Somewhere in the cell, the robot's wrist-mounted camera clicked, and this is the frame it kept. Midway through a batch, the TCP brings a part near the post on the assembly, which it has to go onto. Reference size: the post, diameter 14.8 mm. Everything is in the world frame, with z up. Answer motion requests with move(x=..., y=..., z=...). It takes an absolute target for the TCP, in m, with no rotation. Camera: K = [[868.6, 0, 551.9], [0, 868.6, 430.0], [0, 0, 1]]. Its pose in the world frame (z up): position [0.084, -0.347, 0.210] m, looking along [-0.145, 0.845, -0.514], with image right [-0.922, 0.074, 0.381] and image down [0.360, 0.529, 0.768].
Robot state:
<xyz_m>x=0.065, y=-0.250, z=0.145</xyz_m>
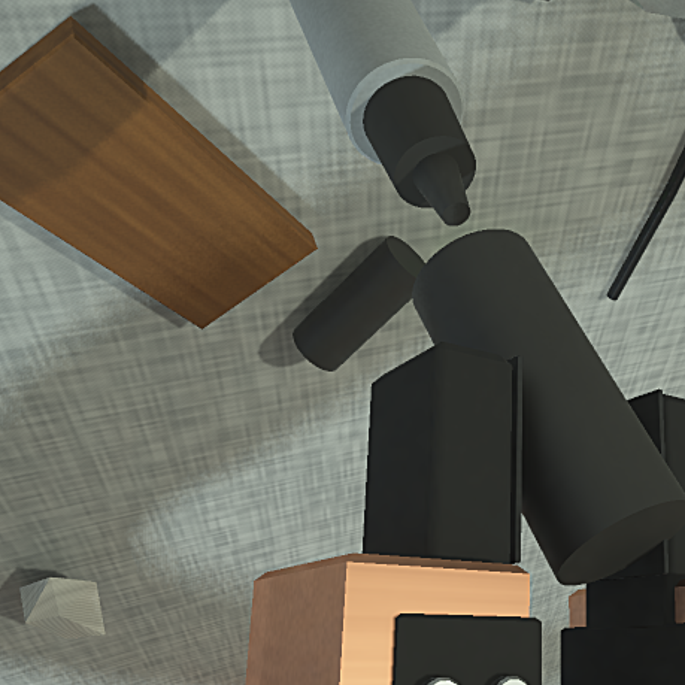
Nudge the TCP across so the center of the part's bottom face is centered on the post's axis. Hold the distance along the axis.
move(x=0.063, y=-0.253, z=0.145)
